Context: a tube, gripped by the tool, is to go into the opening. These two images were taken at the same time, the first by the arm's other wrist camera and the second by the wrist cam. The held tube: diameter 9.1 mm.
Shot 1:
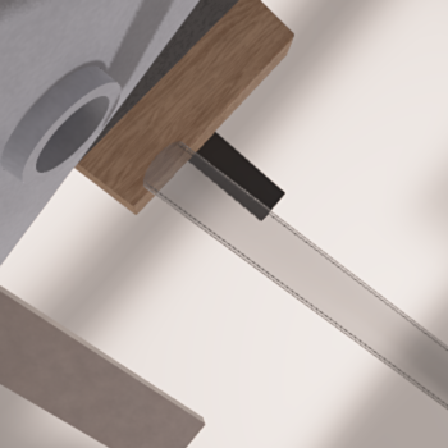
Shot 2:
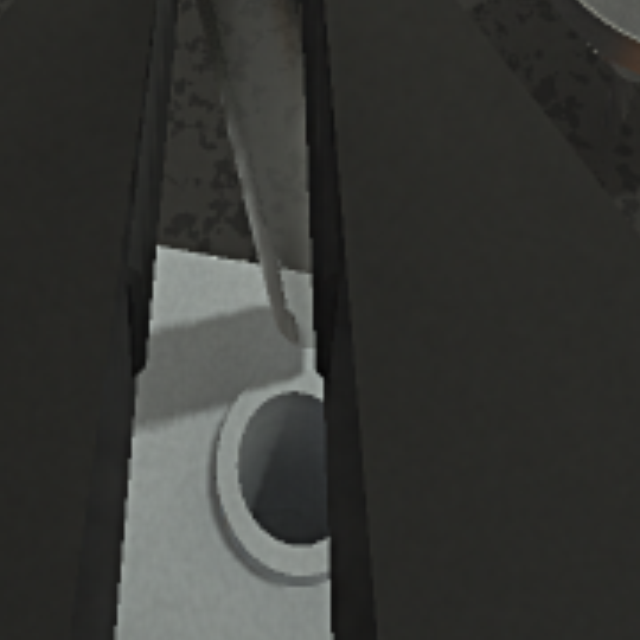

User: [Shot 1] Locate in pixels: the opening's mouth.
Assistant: (73, 134)
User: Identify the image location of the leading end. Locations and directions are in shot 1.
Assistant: (164, 165)
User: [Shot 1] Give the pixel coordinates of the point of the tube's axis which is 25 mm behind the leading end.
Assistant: (300, 267)
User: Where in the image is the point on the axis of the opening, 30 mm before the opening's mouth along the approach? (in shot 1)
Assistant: (263, 283)
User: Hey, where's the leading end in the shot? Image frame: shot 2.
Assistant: (308, 301)
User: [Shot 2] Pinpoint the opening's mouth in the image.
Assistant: (297, 464)
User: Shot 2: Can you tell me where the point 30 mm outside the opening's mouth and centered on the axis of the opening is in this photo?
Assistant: (310, 318)
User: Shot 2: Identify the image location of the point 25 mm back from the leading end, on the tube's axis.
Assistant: (291, 208)
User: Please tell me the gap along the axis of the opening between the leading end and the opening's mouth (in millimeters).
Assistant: 8.4
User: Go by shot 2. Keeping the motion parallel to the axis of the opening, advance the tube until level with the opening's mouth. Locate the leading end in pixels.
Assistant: (305, 338)
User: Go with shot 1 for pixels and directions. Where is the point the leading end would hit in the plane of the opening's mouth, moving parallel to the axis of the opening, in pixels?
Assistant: (113, 123)
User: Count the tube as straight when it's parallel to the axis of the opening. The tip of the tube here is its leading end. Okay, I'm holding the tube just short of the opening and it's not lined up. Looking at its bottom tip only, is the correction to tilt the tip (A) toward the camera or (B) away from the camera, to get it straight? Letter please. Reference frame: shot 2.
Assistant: A
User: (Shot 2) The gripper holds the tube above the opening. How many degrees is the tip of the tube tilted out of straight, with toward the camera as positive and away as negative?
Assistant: -9.1°
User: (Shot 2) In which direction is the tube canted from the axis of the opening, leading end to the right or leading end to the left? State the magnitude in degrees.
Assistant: 6.0 degrees right
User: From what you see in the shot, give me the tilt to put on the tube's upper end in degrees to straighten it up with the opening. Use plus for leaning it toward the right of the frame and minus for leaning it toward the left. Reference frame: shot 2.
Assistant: 6.0°
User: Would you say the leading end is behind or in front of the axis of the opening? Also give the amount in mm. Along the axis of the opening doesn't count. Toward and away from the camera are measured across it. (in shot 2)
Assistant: 12.2 mm behind
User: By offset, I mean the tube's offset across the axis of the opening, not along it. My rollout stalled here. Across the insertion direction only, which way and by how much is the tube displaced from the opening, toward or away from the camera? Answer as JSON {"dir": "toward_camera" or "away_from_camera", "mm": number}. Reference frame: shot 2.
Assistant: {"dir": "away_from_camera", "mm": 12.2}
